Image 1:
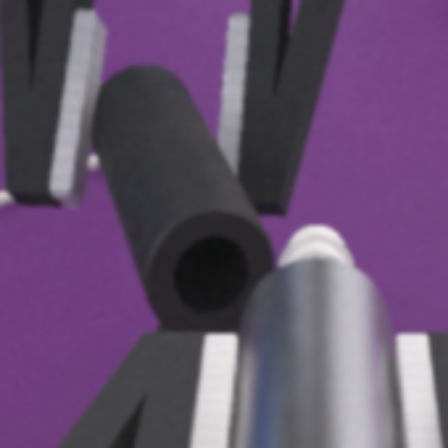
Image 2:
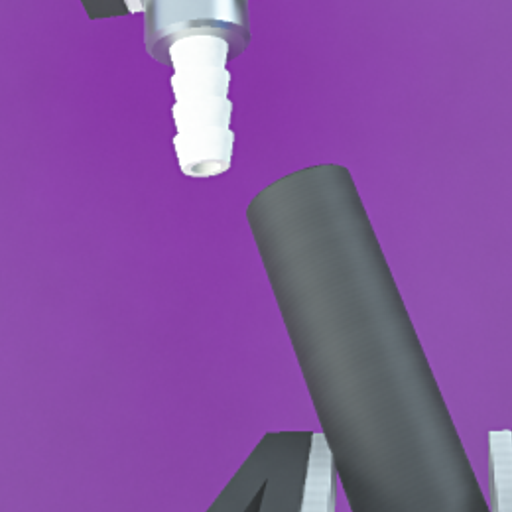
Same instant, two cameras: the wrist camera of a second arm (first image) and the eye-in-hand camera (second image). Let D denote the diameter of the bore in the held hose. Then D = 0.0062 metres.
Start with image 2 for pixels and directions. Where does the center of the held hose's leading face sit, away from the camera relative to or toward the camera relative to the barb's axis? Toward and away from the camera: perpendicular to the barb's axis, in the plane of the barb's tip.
Away
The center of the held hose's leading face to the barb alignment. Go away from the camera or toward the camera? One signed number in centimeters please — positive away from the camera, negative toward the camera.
-0.19
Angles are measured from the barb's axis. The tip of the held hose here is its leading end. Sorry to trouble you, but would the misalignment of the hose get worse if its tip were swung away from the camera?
Yes
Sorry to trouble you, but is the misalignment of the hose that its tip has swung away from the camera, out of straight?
Yes
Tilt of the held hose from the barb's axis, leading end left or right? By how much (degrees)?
15° left
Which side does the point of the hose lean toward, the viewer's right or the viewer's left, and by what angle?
The viewer's left, 15°
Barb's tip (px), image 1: (316, 254)
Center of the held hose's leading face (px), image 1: (211, 274)
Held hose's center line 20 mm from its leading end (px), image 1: (168, 180)
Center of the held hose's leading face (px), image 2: (297, 191)
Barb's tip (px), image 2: (205, 167)
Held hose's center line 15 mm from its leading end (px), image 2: (353, 337)
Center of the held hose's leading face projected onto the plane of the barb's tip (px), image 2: (294, 164)
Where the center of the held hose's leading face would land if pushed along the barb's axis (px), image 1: (209, 289)
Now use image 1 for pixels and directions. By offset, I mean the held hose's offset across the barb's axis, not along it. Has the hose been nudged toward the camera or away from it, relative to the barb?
Away from it
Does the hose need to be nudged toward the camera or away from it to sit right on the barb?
Toward it
